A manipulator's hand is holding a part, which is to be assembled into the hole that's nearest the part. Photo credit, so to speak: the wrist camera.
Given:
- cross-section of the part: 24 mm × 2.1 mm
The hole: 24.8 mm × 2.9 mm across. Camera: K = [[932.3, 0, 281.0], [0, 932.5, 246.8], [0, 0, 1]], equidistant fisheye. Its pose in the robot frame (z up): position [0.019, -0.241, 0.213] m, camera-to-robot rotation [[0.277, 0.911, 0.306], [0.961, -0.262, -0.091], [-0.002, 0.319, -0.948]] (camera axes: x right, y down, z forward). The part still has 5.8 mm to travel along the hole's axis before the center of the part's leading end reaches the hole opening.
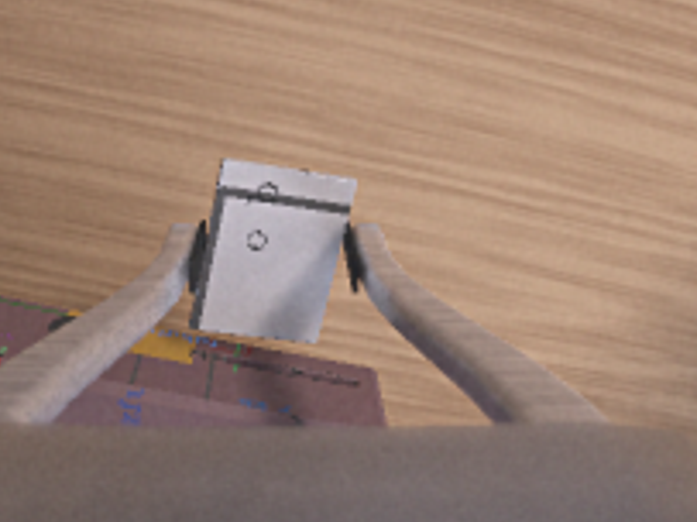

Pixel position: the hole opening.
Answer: (292, 371)

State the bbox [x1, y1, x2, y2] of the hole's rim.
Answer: [226, 355, 357, 386]

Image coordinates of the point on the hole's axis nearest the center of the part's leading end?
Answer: (298, 343)

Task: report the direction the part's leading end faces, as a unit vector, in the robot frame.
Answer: [0.88, -0.48, -0.01]

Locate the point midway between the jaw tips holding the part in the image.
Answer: (274, 234)

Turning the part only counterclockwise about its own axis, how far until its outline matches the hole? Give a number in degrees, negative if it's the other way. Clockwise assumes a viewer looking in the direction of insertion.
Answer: -11.7

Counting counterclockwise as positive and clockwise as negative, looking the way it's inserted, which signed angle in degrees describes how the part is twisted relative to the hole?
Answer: 11.7°

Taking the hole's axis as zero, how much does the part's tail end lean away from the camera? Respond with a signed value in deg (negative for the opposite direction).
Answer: -0.3

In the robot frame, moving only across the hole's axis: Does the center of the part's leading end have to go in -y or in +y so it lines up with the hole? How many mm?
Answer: 7.5 mm +y

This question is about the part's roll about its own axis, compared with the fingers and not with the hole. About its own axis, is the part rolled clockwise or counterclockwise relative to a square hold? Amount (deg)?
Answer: 11.4° counterclockwise

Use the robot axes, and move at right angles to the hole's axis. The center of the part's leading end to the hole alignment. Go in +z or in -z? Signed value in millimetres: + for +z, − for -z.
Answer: 0.2

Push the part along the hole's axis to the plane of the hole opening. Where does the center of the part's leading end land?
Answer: (247, 362)

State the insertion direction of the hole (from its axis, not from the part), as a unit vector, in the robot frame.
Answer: [0.89, -0.47, 0.00]

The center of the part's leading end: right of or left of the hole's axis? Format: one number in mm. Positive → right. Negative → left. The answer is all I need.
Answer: -8.5

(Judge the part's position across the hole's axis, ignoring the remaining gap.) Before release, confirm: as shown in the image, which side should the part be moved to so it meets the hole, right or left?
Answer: Right

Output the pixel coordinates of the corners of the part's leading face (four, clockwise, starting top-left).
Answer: (188, 324), (313, 339), (316, 344), (189, 329)

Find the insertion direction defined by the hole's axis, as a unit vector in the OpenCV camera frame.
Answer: [-0.20, 0.93, 0.31]

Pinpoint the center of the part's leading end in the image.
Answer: (253, 334)

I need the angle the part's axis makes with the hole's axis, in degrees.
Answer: 0.8
